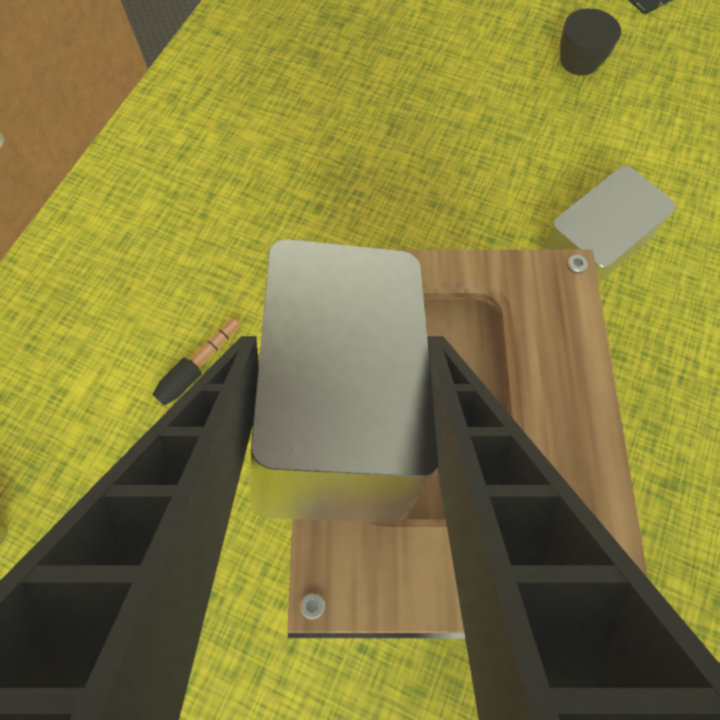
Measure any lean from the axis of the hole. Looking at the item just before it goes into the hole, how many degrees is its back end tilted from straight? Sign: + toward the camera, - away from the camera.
-14°
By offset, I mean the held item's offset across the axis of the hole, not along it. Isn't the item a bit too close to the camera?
Yes
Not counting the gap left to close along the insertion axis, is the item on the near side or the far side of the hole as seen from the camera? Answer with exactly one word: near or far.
near
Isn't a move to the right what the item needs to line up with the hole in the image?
Yes
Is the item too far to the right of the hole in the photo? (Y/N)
N
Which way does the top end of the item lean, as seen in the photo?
Right
